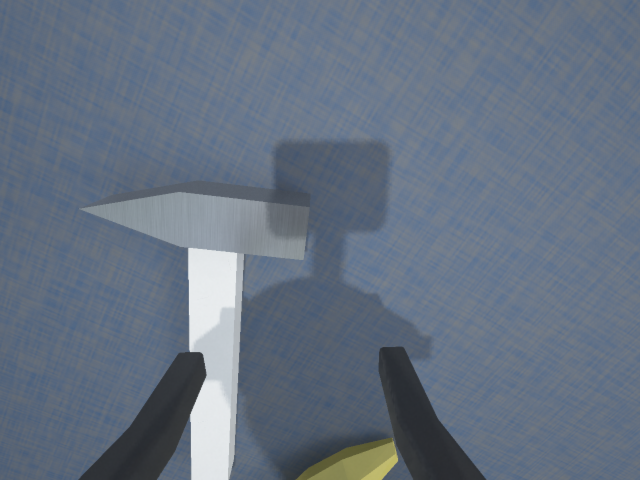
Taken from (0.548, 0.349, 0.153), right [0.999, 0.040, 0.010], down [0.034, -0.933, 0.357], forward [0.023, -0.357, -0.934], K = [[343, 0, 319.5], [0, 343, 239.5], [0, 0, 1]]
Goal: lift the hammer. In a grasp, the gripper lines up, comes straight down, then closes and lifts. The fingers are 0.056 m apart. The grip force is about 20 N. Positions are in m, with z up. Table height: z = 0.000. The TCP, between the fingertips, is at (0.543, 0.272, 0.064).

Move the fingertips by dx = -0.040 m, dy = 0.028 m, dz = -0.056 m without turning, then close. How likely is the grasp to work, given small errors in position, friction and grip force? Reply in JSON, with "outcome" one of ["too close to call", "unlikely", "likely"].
{"outcome": "unlikely"}

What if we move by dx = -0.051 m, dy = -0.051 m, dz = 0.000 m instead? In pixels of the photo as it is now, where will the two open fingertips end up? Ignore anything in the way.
(78, 472) and (229, 468)

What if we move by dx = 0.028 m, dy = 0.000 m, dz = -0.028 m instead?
(296, 318) and (436, 314)
